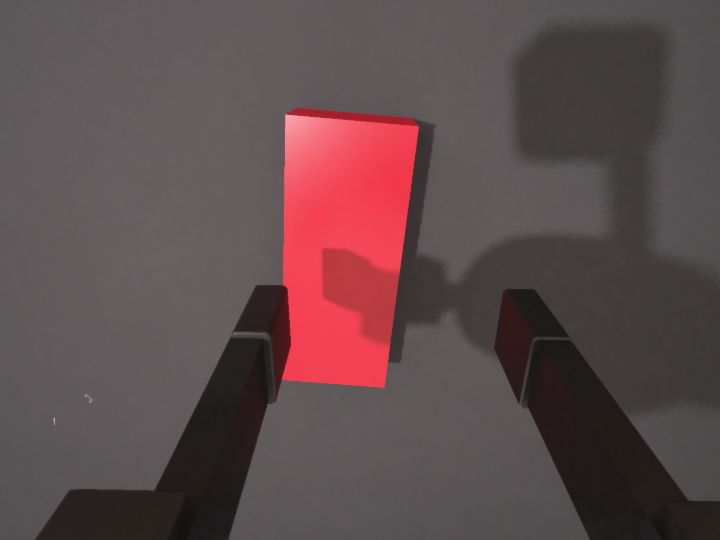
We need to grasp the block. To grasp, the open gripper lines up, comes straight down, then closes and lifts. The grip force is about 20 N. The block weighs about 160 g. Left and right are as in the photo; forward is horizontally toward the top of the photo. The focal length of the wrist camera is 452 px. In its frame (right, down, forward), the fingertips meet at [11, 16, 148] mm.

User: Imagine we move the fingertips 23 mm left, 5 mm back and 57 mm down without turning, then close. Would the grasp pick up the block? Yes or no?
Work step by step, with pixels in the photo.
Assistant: Open fingertips: [259, 260] and [411, 262]
Their height above the table: 21 mm
Way in: clear.
The fingers overlap it by 7 mm from their tips.
Width at the pads: 50 mm
Once gripped, the pads press on it head-on.
Weight: about 160 g
Center of mass: [343, 256], 1 mm horizontally from the middle of where it's gripped
The pads can hold that.
Answer: Yes
